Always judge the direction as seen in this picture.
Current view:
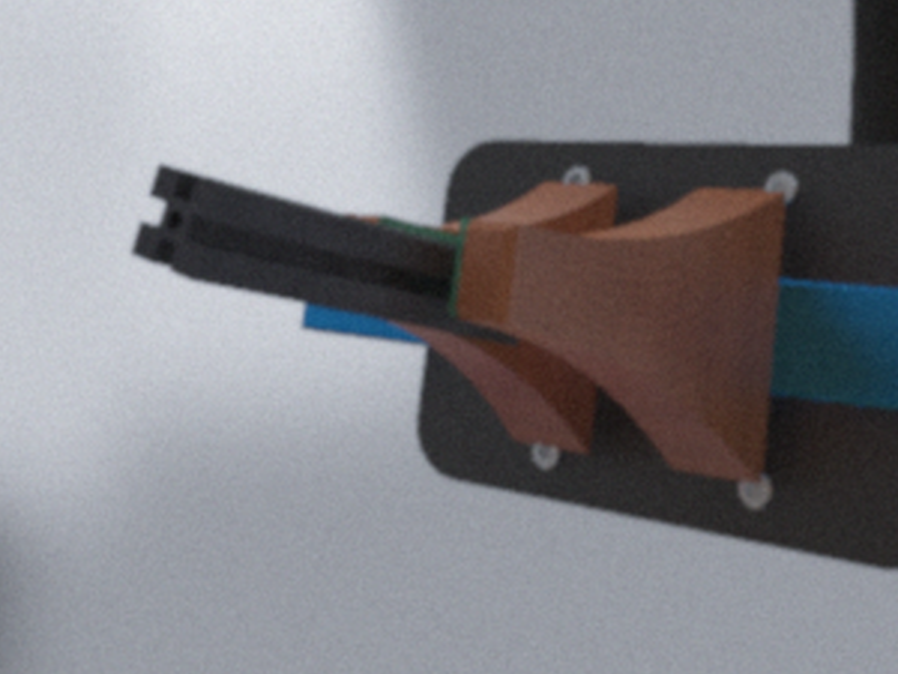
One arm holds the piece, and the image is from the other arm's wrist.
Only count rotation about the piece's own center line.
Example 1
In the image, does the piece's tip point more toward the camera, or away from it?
Toward
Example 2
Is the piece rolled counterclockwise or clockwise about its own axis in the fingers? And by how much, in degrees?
Clockwise, 12°
